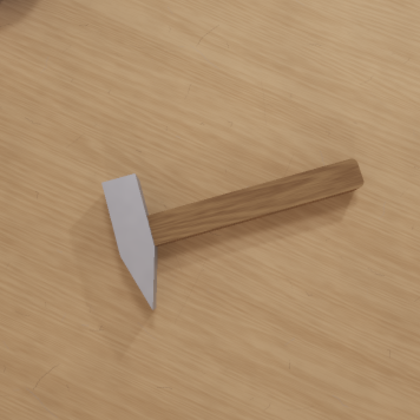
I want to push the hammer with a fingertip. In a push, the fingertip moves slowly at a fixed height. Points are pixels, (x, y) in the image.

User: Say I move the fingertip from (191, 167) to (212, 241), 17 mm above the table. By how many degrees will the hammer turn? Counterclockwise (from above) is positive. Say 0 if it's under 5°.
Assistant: -32
